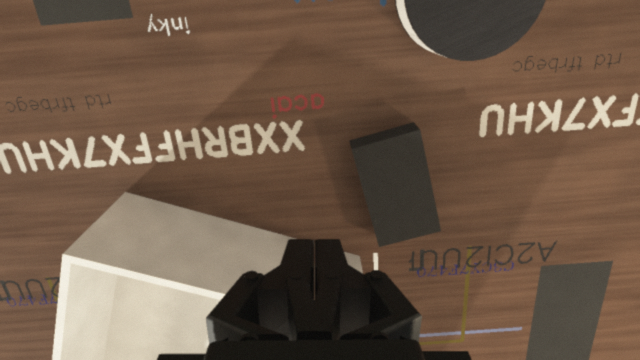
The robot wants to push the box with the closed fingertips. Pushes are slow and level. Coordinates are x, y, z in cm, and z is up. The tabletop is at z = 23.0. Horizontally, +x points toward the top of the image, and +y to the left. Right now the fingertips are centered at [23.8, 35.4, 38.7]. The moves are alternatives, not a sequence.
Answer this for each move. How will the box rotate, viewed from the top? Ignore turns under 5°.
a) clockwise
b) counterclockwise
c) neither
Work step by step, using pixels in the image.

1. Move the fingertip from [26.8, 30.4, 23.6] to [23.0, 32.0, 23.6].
Center of mass: [395, 186]
Path: [382, 105] to [358, 154]
Looking along the push, its line passes 3.7 cm right of the center of mass.
Pushing on the right turns it counterclockwise.
Answer: b

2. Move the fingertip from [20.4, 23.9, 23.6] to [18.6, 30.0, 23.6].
Center of mass: [395, 186]
Path: [460, 185] to [381, 206]
Looking along the push, its line passes 1.6 cm left of the center of mass.
Pushing on the left turns it clockwise.
Answer: a

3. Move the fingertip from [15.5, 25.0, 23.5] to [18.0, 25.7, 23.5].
Center of mass: [395, 186]
Path: [438, 238] to [432, 211]
Looking along the push, its line passes 2.5 cm right of the center of mass.
Pushing on the right turns it counterclockwise.
Answer: b

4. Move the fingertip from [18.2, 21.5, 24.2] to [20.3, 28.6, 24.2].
Center of mass: [395, 186]
Path: [488, 213] to [401, 189]
Looking along the push, its line passes 0.1 cm left of the center of mass.
The fingertip meets that side 33° from head-on, so it slides along it, and the force ends up left of the center of mass.
That turns it clockwise.
Answer: a

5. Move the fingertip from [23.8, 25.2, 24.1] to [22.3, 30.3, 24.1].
Center of mass: [395, 186]
Path: [450, 145] to [381, 165]
Looking along the push, its line passes 2.1 cm right of the center of mass.
Pushing on the right turns it counterclockwise.
Answer: b
